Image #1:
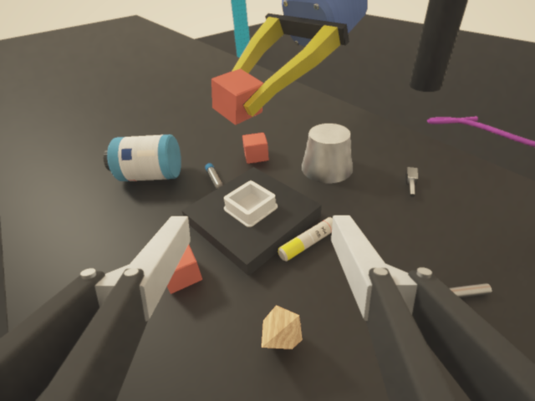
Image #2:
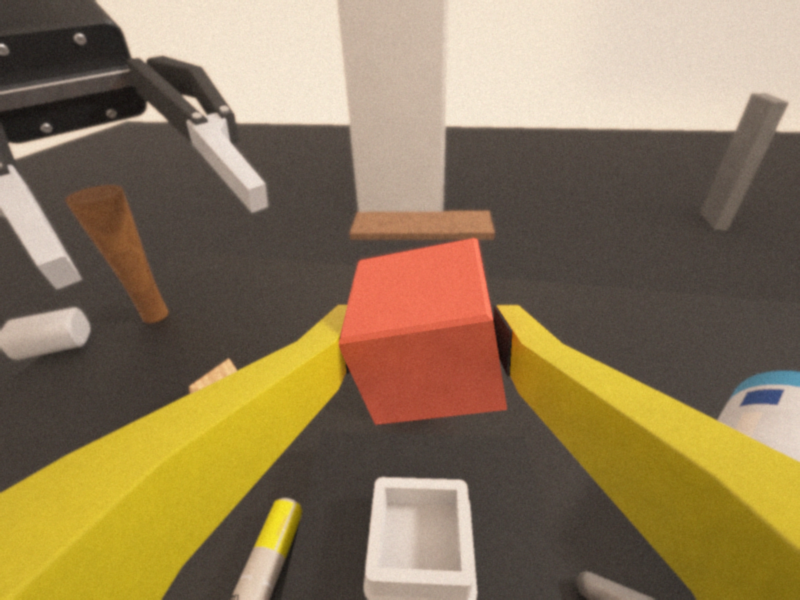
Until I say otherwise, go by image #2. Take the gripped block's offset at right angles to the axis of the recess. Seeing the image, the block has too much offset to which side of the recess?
The right
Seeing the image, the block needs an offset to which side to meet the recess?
The left
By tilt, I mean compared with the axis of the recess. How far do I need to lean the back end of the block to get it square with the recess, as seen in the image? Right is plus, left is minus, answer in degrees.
12°
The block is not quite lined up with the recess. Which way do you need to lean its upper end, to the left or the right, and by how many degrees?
To the right, 12°
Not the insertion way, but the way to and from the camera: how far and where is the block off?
3 mm too close to the camera
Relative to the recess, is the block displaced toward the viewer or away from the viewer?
Toward the viewer
